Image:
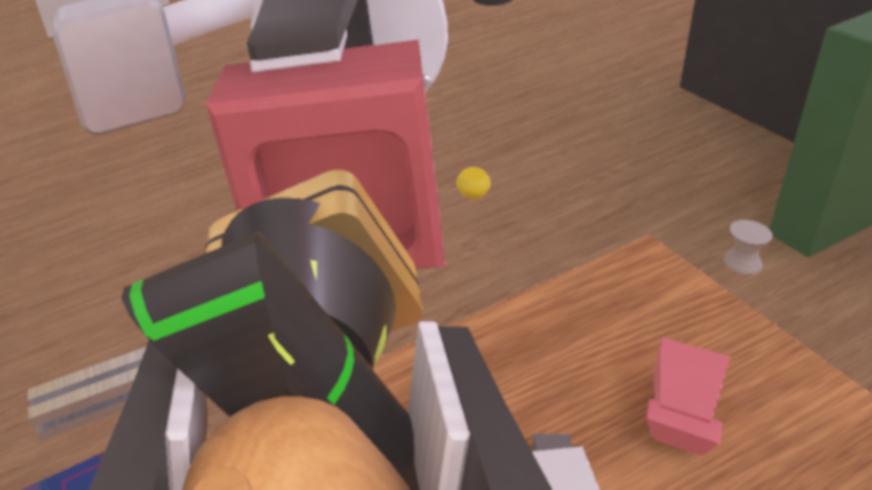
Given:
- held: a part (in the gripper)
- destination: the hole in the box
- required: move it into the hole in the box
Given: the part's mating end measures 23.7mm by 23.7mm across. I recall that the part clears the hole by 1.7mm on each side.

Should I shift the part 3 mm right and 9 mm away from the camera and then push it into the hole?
Not yet. Swing the part's back end 6° left and 4° toward the camera, pivoting on its tip. Twist it 19° clockwise, as seen from its back end. Then make that move, and slide it straight in.
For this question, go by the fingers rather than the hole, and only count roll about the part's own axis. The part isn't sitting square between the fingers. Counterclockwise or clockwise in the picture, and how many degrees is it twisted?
Counterclockwise, 32°
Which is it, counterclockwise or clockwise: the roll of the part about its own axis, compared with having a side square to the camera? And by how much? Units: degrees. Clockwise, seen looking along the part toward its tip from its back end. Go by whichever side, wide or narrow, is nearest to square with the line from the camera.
Counterclockwise, 29°
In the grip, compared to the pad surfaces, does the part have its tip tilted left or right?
Right
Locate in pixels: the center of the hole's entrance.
(335, 203)
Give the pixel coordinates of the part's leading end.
(313, 245)
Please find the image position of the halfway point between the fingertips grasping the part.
(309, 372)
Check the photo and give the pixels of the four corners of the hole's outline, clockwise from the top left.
(247, 148), (400, 131), (418, 255), (278, 265)
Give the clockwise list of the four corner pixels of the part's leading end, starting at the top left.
(207, 223), (345, 164), (414, 266), (286, 314)
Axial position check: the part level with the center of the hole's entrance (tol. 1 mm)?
No
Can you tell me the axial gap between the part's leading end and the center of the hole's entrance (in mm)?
23 mm
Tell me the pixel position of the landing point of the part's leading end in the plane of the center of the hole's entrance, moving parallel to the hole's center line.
(325, 161)
